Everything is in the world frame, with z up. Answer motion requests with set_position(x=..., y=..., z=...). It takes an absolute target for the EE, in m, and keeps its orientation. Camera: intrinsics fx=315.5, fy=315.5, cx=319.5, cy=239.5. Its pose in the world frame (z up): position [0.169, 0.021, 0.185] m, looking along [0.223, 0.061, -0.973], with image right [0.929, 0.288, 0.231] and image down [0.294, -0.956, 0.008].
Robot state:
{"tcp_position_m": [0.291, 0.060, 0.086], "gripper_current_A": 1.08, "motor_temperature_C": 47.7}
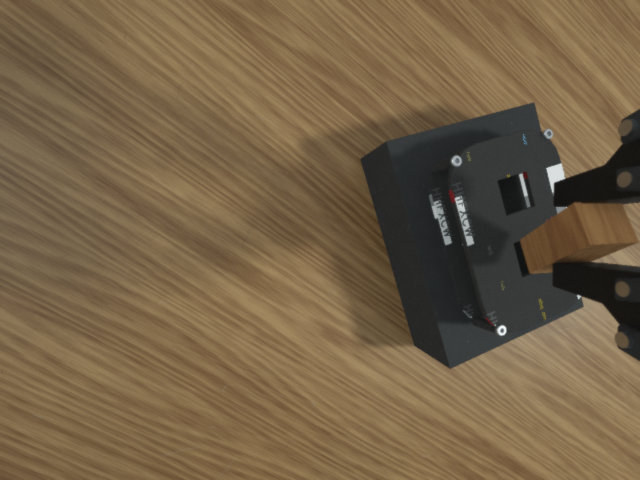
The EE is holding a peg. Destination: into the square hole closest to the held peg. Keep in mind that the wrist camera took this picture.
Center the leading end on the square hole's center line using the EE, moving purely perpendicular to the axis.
set_position(x=0.299, y=0.062, z=0.086)

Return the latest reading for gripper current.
1.08 A
